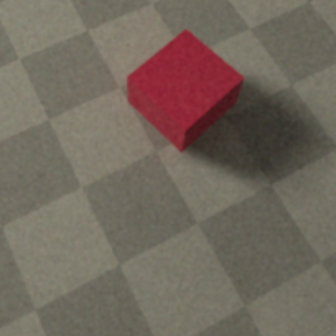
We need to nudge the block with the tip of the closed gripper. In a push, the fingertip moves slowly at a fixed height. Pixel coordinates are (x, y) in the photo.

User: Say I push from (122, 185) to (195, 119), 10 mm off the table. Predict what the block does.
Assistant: It slides, and turns counterclockwise by about 40° (seen from above).
